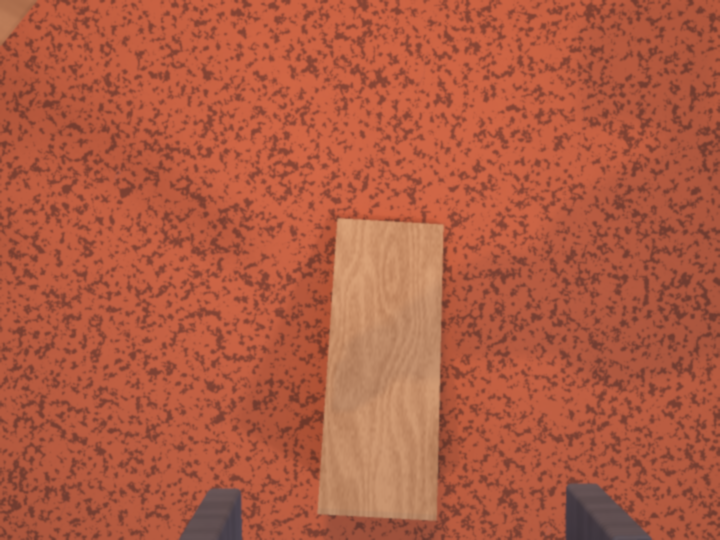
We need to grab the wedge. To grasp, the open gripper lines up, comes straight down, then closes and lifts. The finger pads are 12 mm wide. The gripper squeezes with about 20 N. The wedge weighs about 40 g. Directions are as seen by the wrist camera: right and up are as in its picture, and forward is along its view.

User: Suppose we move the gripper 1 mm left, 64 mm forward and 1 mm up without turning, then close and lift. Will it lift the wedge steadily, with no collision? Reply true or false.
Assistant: true

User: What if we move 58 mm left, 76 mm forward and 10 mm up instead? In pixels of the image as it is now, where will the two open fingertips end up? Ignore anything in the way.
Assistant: [124, 402] and [332, 400]

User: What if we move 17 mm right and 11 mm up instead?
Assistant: [314, 471] and [637, 466]

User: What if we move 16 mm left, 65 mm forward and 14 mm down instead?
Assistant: [231, 478] and [451, 475]

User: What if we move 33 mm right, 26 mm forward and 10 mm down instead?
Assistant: [381, 514] and [652, 510]
